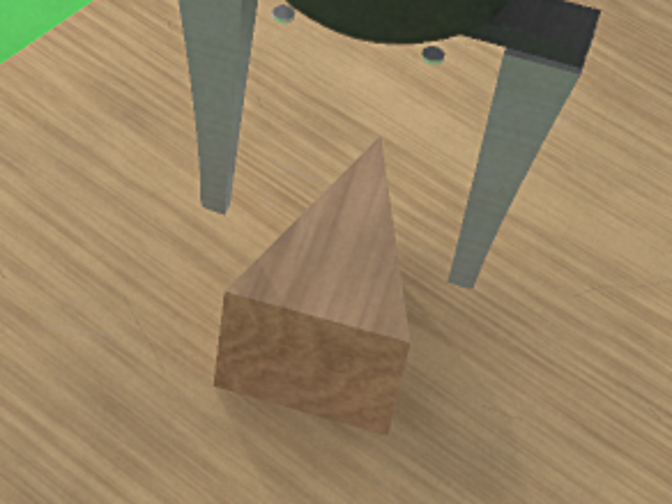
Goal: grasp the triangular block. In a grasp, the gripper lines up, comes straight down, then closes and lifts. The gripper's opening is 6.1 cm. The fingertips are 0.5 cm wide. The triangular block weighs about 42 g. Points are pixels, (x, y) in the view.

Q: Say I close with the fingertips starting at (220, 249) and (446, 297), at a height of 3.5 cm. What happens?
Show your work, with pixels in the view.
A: Way in: clear.
The fingers overlap it by 0.5 cm from their tips.
Width at the pads: 3.6 cm
Once gripped, the pads press on it about 20° from head-on.
Weight: about 42 g
Center of mass: (330, 301), 0.3 cm horizontally from the middle of where it's gripped
The pads can hold that.
Answer: It's held firmly, and lifts cleanly.
